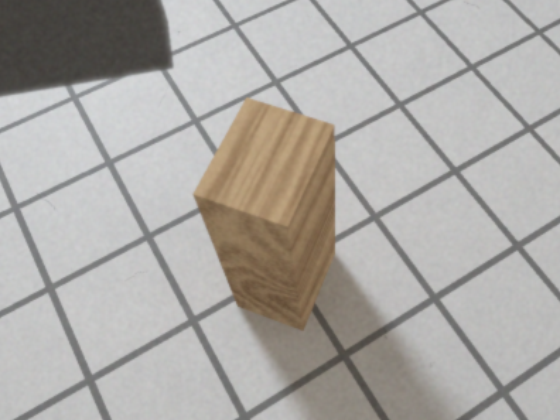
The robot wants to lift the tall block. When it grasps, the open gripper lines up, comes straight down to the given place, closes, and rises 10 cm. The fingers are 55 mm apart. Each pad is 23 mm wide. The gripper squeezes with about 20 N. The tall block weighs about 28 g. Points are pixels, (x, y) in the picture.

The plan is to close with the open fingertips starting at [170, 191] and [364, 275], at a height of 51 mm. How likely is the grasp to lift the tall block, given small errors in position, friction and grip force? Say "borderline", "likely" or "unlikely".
likely
